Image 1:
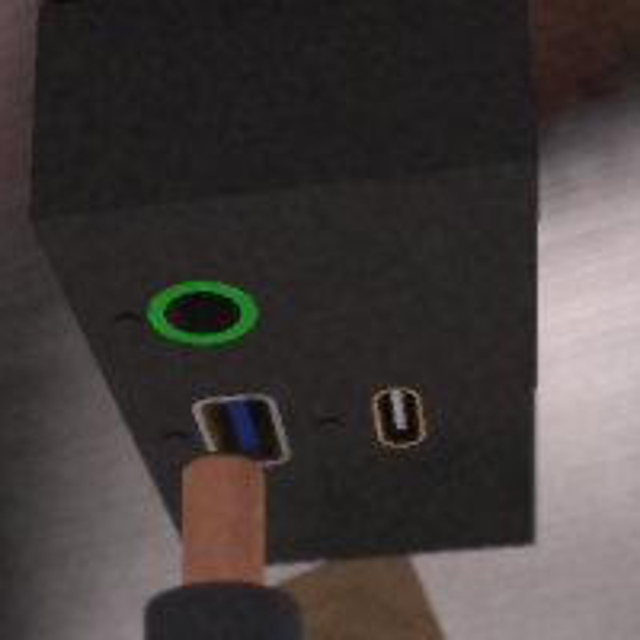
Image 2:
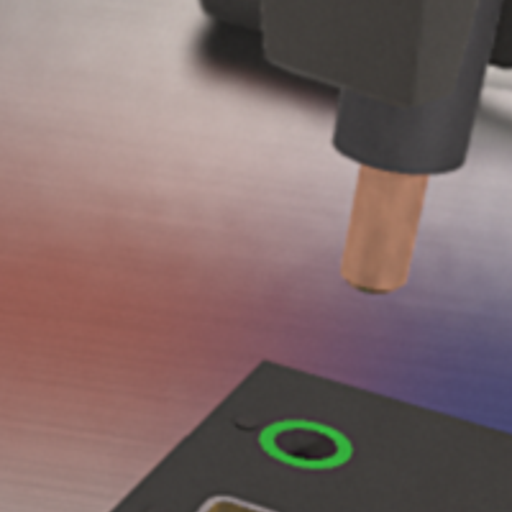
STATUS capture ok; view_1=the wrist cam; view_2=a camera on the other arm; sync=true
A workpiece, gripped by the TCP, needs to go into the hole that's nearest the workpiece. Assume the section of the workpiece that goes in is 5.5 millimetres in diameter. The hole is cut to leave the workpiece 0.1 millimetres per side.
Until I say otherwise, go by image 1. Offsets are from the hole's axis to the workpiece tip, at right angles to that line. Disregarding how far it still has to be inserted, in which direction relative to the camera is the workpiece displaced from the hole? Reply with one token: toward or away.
toward

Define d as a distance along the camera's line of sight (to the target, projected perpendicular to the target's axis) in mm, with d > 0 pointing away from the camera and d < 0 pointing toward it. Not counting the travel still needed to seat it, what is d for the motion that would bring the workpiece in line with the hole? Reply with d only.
3.5

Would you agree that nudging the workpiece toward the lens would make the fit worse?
Yes

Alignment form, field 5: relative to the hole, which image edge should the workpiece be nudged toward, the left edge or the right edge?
Left edge
